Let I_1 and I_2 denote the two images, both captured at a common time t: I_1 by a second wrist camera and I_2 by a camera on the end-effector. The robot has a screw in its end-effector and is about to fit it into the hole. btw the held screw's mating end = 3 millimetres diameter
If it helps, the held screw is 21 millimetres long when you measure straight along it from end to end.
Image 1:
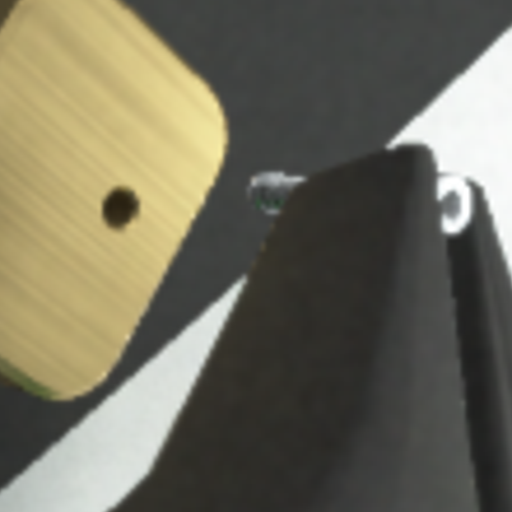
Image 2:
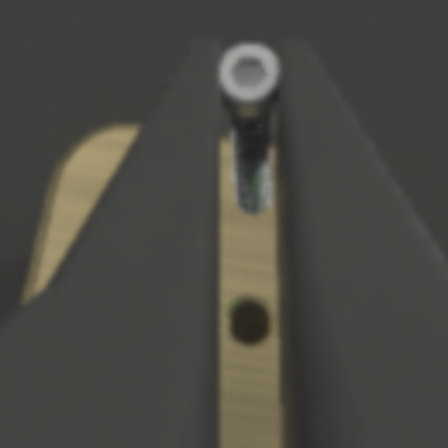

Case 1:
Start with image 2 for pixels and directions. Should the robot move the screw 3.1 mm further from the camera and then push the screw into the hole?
Not yet. That move goes the wrong way. Move the screw 3.1 mm nearer to the camera. Then guide it straight in.
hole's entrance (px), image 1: (120, 209)
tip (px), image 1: (261, 192)
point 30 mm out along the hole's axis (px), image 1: (360, 237)
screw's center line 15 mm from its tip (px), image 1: (393, 201)
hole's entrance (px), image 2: (249, 320)
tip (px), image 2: (252, 197)
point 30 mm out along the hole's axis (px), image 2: (253, 164)
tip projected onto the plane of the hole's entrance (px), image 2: (250, 283)
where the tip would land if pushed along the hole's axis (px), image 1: (134, 179)
